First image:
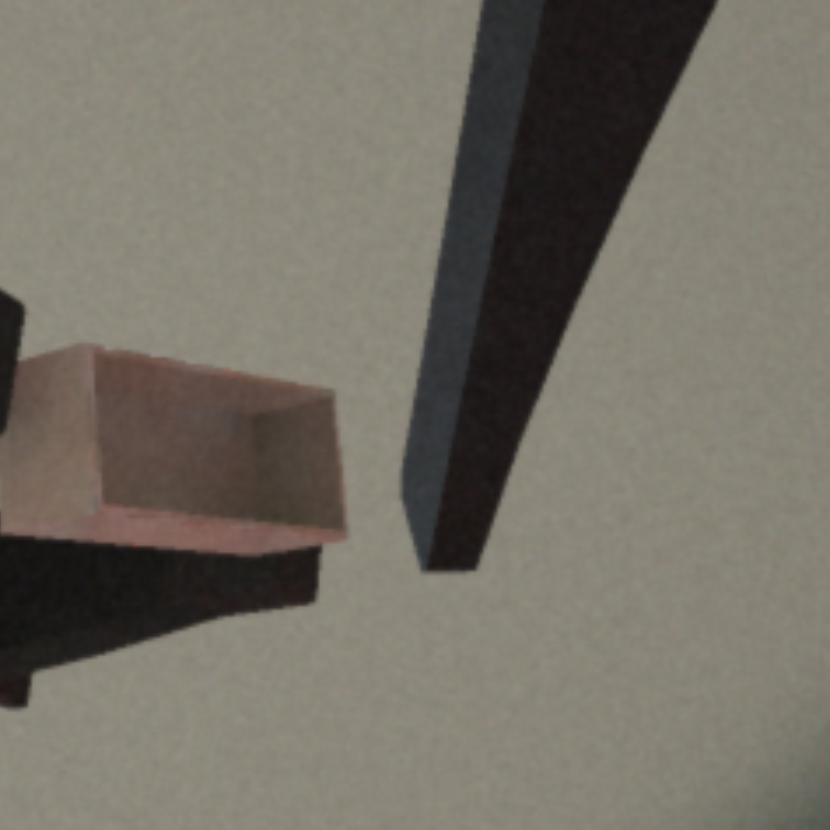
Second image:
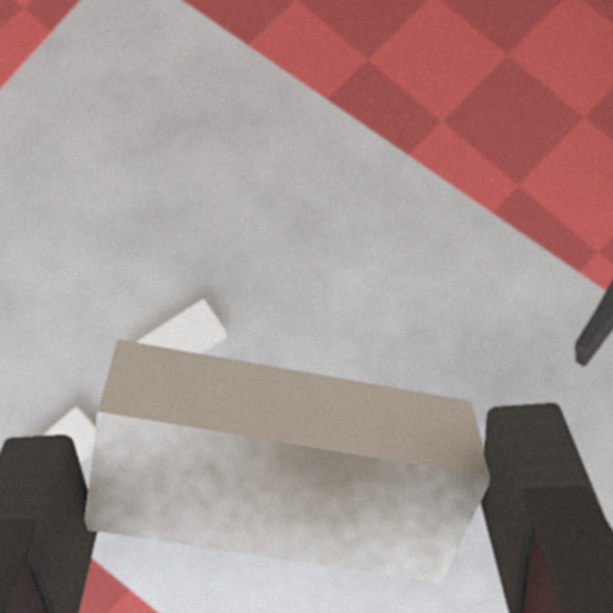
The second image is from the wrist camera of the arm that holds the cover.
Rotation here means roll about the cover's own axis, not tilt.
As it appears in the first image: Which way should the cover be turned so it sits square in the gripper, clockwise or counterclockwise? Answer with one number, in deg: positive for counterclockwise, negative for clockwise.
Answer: -17

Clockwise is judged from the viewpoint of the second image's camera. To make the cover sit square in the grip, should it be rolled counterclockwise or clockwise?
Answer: Counterclockwise

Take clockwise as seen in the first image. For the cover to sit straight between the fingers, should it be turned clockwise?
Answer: Yes
